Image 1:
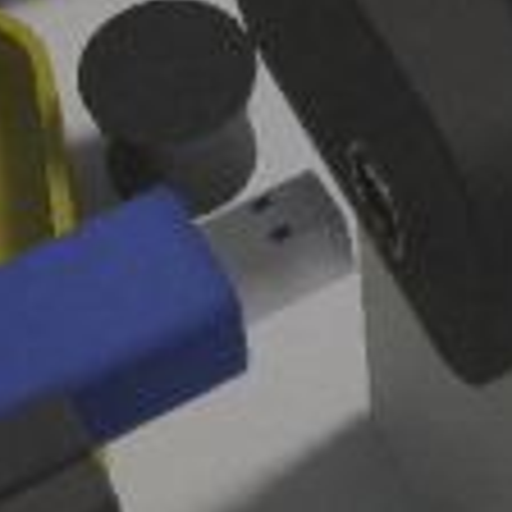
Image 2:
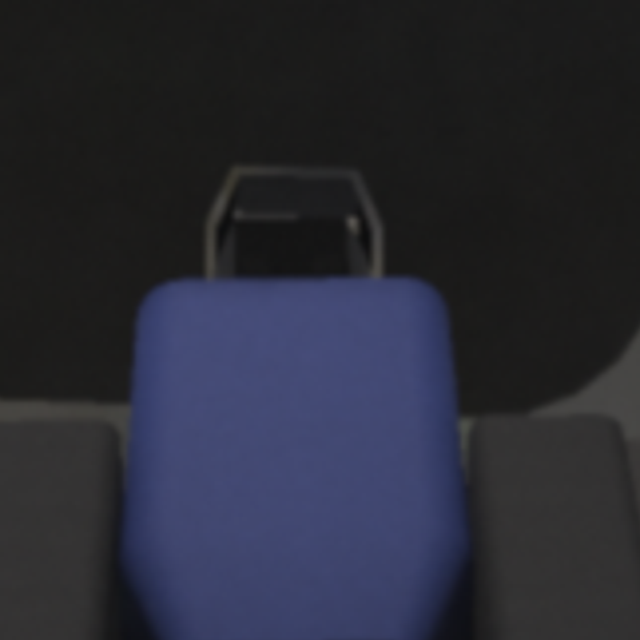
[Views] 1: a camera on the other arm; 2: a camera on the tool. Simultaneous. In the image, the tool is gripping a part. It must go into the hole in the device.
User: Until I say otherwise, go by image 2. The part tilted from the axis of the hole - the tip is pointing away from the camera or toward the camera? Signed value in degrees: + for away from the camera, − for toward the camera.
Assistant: +1

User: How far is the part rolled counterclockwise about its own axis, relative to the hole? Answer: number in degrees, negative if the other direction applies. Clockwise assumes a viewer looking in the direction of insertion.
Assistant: +2

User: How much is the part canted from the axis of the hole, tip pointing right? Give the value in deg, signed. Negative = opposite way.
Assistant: -3

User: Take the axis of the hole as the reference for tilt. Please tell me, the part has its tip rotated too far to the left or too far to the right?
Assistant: Too far to the left.

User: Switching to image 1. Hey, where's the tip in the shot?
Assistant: [331, 214]

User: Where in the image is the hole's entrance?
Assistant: [375, 194]

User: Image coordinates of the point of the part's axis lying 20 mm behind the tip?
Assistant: [125, 317]

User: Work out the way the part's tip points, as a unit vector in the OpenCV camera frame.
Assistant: [0.88, -0.38, 0.30]

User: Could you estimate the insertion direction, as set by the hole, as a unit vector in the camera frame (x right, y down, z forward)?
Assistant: [0.90, -0.35, 0.26]

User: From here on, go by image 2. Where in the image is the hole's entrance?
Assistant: [294, 241]

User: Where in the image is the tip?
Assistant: [292, 279]

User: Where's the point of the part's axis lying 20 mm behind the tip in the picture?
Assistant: [294, 474]

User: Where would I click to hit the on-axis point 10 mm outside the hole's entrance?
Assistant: [285, 330]

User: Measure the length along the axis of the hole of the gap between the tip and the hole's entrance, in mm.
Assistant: 4.3

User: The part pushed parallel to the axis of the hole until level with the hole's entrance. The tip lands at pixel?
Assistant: [295, 241]

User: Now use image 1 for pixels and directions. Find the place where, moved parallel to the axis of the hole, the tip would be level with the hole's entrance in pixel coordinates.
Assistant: [375, 194]
